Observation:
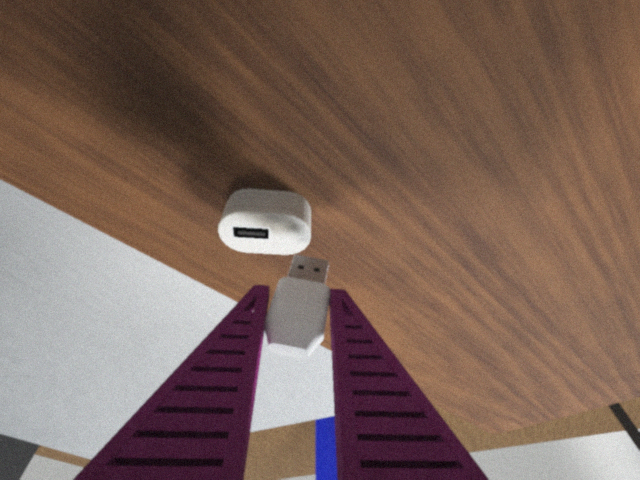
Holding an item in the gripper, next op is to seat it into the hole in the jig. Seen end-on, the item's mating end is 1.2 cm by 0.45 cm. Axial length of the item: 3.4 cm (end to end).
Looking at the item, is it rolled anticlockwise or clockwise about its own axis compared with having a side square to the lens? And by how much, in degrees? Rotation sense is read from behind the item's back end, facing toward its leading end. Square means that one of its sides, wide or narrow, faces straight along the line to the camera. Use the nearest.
Anticlockwise, 6 degrees
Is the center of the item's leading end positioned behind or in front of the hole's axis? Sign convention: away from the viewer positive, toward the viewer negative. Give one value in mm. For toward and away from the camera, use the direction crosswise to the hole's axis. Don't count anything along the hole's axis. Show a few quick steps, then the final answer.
Leading end at [311, 261], hole at [251, 233]
Gap along the axis ≈ 8.7 mm
Pushed straight in, it lands at [311, 244]
Its miss has a component of 4.3 px away from the viewer
Scale that way ≈ 2.1 px/mm
Offset = 4.3 / 2.1 = 2.0 mm
Answer: +2.0
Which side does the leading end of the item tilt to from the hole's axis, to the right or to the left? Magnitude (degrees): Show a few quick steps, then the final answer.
Leading end at [311, 261]
30 mm back along its center line: [291, 337]
If it were straight, that would be at [310, 340]
The difference has a component of 18.9 px to the left
At about 3.7 px/mm, that's 18.9 / 3.7 = 5.1 mm
Its back end leans asin(5.1 / 30) = 10° that way, so its leading end points to the right
Answer: Right, 10 degrees
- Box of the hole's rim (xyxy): [232, 226, 269, 239]
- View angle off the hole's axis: 41 degrees
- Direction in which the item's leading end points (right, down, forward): [0.15, -0.63, 0.76]
